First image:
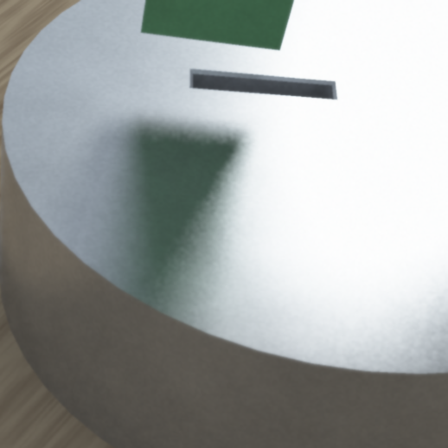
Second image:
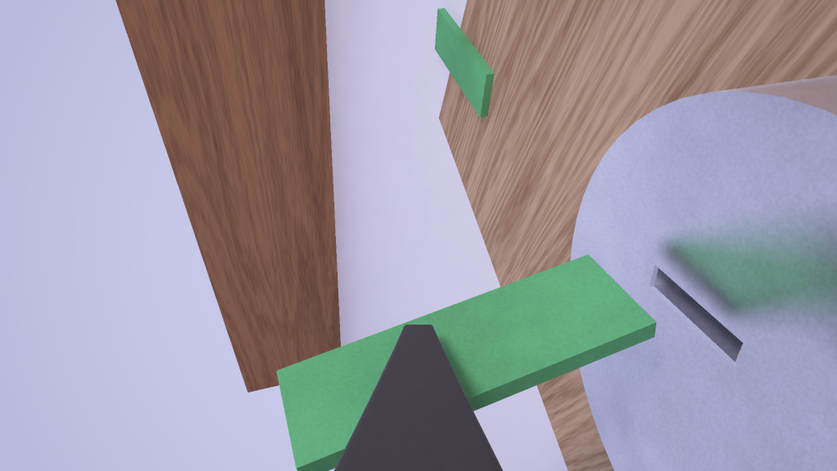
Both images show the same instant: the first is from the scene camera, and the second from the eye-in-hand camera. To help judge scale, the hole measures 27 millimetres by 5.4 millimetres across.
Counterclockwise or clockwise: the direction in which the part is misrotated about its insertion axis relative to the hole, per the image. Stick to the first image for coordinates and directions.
clockwise
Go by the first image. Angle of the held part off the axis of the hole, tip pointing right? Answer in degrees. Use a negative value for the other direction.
-3
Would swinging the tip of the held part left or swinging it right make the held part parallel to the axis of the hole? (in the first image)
right
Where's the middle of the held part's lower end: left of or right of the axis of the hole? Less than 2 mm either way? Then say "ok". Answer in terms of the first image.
left
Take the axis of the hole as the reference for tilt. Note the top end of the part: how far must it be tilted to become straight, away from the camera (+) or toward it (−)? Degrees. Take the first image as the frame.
9°
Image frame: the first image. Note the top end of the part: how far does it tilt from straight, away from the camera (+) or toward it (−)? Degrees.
-9°
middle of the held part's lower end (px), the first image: (210, 34)
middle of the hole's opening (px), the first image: (263, 84)
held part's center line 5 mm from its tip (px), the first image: (215, 13)
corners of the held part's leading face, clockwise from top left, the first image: (142, 17), (280, 35), (280, 51), (140, 33)
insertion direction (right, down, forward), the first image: [-0.02, 0.70, 0.72]
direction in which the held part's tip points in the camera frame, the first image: [-0.03, 0.57, 0.82]
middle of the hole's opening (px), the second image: (691, 312)
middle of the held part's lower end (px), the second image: (619, 292)
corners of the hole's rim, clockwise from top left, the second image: (655, 268), (739, 343), (732, 363), (651, 286)
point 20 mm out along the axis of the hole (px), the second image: (612, 331)
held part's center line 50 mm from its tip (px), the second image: (420, 370)
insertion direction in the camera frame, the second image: [0.96, -0.17, 0.24]
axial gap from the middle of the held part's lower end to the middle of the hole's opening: 10.4 mm
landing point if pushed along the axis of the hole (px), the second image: (658, 284)
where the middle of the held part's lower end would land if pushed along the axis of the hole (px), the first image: (203, 81)
